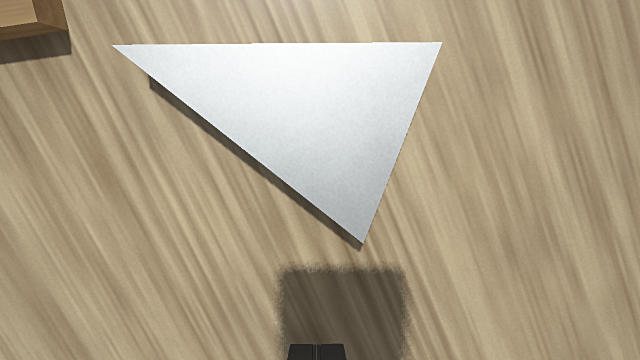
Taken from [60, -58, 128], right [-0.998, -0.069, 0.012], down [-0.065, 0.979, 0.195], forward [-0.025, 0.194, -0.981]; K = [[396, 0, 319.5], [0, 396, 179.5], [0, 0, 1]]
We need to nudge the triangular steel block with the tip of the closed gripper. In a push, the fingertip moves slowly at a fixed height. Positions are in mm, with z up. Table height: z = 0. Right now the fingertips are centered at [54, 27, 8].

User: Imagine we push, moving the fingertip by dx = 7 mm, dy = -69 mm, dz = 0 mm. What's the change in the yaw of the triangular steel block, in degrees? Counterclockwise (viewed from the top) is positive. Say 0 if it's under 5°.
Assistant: 23
